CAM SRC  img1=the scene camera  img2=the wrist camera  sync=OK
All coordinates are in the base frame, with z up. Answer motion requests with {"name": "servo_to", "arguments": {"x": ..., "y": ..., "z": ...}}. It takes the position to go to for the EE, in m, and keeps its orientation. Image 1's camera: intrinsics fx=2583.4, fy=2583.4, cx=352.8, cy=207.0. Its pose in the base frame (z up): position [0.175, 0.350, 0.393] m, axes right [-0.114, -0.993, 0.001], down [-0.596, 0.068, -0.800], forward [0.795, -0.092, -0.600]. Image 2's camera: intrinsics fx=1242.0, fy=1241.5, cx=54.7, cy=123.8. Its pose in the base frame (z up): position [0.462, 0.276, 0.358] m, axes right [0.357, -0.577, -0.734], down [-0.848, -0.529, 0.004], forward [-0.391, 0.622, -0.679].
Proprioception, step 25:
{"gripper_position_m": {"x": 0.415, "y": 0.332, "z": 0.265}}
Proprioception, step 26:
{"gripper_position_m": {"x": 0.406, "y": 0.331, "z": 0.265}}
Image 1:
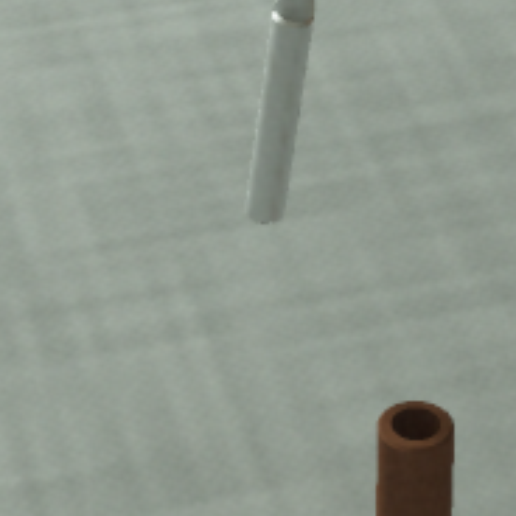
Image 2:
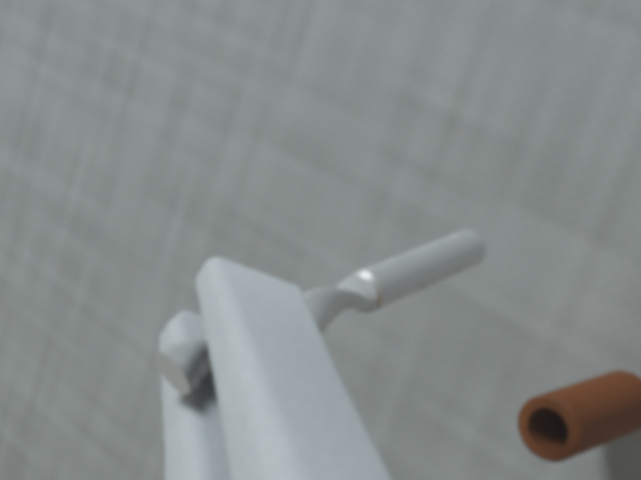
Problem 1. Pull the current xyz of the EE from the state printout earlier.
{"x": 0.406, "y": 0.331, "z": 0.265}
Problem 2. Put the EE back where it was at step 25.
{"name": "servo_to", "arguments": {"x": 0.415, "y": 0.332, "z": 0.265}}
